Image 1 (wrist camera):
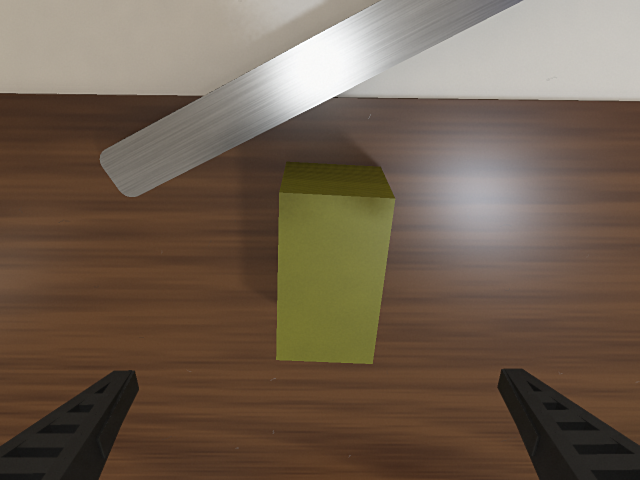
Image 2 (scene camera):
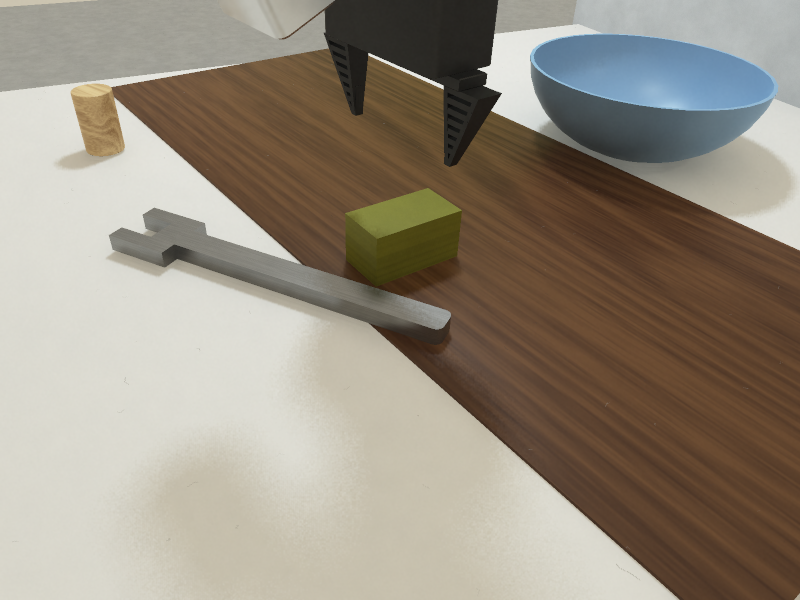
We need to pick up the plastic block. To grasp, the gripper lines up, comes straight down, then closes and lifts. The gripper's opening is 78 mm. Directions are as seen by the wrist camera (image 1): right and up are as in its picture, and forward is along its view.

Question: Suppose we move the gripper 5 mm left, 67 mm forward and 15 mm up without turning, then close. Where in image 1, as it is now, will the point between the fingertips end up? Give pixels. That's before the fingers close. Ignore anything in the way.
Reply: (306, 281)

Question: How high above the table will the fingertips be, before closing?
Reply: 19 mm

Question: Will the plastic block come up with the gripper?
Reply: Yes

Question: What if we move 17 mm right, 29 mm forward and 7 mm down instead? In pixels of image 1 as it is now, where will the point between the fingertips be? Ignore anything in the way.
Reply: (379, 371)
